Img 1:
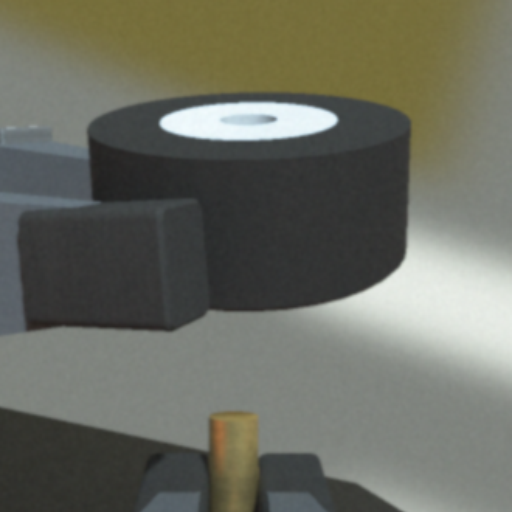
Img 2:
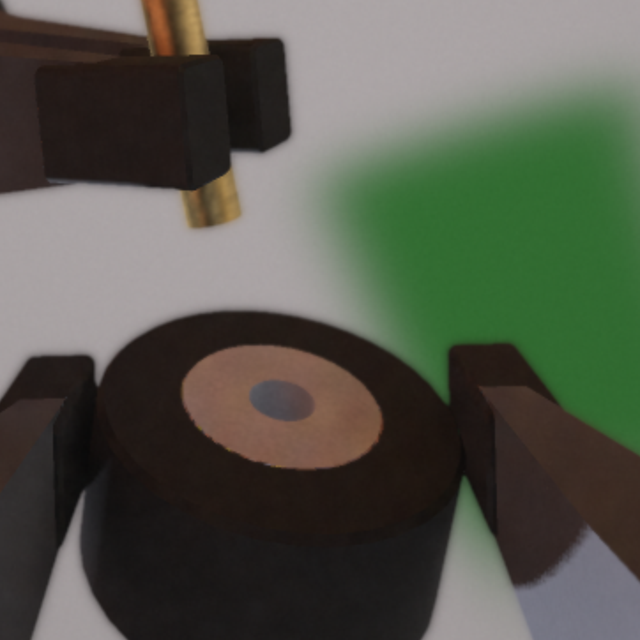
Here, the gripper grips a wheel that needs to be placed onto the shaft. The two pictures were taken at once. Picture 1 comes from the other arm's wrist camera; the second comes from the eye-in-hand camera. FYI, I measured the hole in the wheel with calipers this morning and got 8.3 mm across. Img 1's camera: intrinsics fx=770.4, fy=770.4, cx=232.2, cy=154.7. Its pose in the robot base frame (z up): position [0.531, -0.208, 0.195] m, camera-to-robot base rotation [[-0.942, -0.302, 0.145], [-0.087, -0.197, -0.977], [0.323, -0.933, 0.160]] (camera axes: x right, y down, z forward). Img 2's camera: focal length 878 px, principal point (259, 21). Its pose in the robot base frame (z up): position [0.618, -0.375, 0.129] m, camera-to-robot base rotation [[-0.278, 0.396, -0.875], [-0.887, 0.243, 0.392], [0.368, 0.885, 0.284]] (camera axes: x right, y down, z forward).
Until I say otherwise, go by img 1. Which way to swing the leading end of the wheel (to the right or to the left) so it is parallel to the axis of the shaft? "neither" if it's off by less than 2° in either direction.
neither
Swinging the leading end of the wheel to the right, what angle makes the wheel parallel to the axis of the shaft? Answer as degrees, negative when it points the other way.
-1.1
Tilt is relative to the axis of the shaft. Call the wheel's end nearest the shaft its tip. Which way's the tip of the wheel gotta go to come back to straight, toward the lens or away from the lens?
Toward
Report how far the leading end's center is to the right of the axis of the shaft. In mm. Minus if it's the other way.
2.5
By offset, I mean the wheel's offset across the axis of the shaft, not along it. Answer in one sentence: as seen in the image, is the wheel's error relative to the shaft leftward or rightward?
Its error is rightward.
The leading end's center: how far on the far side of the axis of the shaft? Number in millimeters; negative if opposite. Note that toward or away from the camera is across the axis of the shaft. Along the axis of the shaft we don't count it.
2.7
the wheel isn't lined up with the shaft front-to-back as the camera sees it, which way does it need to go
forward, toward the camera
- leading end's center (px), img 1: (250, 246)
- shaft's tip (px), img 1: (233, 416)
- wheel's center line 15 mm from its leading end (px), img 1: (248, 148)
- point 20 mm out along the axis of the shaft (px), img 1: (233, 272)
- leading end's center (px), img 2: (282, 399)
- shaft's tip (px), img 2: (214, 219)
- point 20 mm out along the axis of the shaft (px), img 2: (247, 379)
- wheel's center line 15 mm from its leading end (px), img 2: (264, 506)
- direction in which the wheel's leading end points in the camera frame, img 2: [0.15, -0.97, -0.17]
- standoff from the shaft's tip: 23.8 mm
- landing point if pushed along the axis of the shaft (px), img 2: (243, 212)
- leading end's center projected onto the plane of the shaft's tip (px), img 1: (251, 412)
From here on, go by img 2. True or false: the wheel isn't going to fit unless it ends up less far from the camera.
True
